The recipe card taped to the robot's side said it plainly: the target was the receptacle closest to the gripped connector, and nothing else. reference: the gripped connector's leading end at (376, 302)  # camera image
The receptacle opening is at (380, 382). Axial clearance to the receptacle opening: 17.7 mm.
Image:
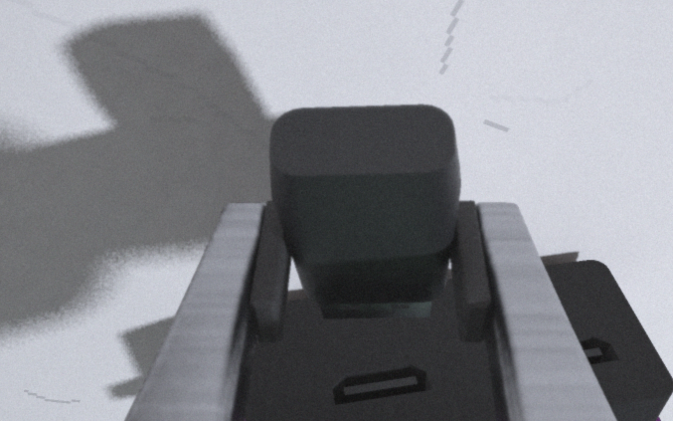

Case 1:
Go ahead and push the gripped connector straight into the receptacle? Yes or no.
No. Tilt the gripped connector's back end 17.8° away from the camera, pivoting on its tip. Roll it 10.2° counterclockwise, as seen from its back end. Shift the gripped connector 1 mm right and 1 mm toward the camera. Then slide it straight in.
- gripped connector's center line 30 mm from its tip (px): (366, 183)
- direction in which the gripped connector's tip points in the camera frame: [0.04, 0.45, 0.89]
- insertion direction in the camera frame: [0.00, 0.70, 0.71]
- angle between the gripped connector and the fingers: 72.5°
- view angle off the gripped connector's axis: 21.7°
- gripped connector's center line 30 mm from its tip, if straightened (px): (377, 113)
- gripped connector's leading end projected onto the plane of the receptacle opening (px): (376, 376)
